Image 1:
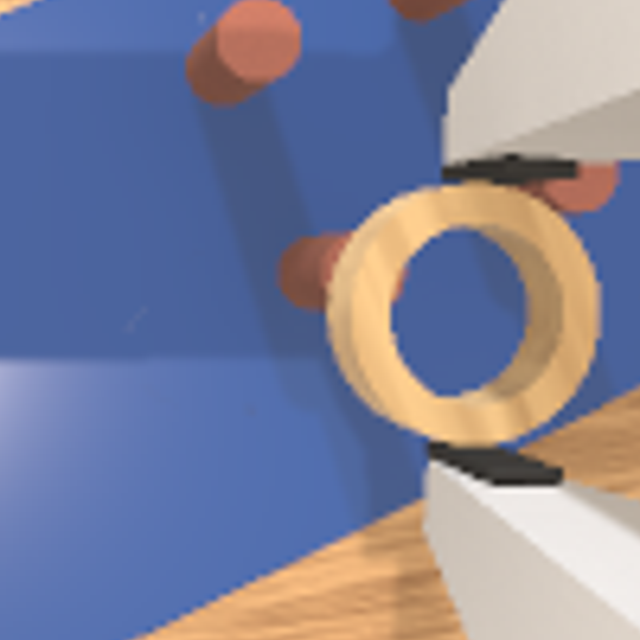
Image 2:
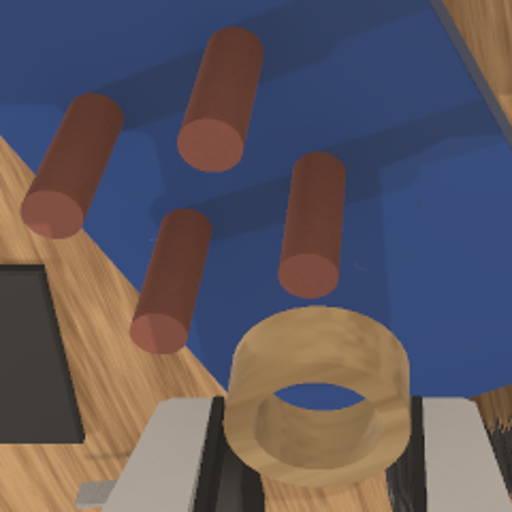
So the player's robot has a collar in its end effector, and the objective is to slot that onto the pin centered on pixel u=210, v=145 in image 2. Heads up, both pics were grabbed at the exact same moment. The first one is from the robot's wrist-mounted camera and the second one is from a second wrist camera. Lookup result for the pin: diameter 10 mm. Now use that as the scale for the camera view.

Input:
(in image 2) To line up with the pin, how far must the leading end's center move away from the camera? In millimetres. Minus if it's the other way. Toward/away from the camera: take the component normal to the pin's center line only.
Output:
-19.4
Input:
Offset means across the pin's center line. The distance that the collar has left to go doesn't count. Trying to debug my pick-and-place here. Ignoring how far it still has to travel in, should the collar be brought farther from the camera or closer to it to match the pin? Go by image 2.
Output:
Closer
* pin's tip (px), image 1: [580, 171]
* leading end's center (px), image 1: [447, 310]
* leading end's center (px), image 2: [321, 369]
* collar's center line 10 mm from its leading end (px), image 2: [317, 425]
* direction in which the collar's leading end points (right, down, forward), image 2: [0.00, -0.53, 0.85]
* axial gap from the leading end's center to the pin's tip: 22.9 mm
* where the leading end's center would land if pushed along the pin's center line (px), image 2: [330, 260]
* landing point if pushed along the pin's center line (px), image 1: [390, 306]
